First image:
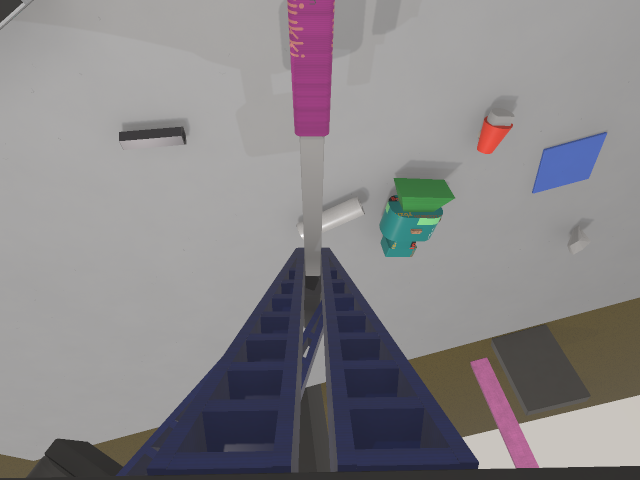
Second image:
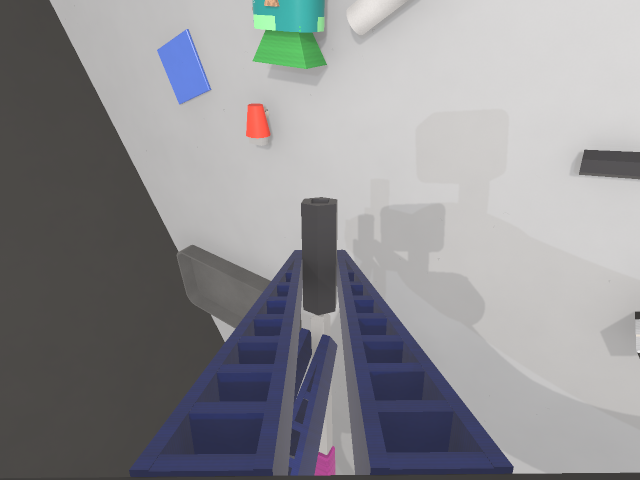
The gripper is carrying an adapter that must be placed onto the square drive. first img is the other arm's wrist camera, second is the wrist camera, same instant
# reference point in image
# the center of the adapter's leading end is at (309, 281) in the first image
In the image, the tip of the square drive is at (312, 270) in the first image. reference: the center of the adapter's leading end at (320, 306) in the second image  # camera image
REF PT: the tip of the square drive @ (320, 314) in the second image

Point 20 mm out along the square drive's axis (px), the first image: (313, 291)
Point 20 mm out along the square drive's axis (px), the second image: (319, 270)
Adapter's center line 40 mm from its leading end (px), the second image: (319, 210)
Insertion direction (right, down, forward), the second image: [0.02, 0.94, 0.35]
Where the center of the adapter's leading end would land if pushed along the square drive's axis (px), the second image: (320, 317)
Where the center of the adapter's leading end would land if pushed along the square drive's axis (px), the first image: (309, 276)
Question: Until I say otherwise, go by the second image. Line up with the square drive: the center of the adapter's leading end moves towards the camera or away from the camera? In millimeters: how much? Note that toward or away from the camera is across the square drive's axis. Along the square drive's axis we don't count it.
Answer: Away, 3 mm
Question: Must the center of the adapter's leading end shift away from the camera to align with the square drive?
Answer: Yes
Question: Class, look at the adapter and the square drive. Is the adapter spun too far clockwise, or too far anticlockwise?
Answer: anticlockwise
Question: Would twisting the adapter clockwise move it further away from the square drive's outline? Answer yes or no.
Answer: No
